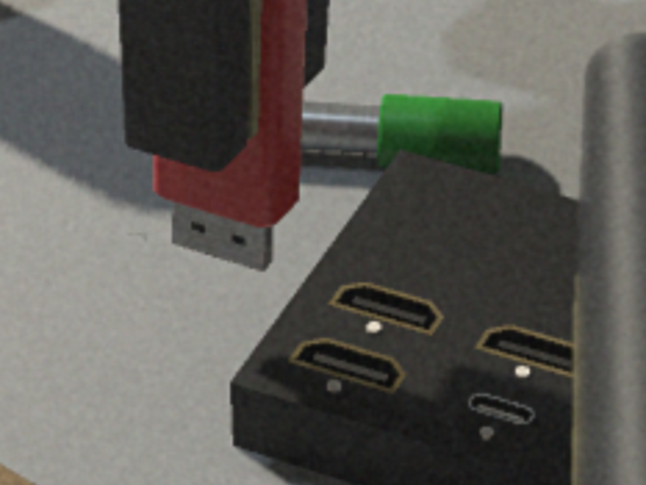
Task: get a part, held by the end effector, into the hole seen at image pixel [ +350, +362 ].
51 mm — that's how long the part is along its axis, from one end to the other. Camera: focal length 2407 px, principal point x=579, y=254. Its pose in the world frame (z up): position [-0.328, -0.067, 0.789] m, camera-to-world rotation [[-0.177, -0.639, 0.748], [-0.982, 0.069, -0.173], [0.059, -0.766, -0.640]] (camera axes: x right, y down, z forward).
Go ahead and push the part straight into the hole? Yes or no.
No. Tilt the part's rear end 3 degrees left and 5 degrees to the near side, pivoting on its lower end. Move the part 16.9 mm right and 8.6 mm to the near side. Then push it straight in.

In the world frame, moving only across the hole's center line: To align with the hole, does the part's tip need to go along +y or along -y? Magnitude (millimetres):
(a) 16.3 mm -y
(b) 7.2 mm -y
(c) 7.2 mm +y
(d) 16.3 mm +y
a

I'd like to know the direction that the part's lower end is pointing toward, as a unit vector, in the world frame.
[-0.09, 0.05, -0.99]

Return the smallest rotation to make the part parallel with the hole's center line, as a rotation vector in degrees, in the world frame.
[-3, -5, 0]
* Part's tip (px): x=225, y=251
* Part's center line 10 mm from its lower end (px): x=226, y=190
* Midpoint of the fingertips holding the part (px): x=228, y=103
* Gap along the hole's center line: 13.7 mm
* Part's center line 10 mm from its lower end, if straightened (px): x=222, y=194
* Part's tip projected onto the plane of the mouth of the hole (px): x=228, y=325
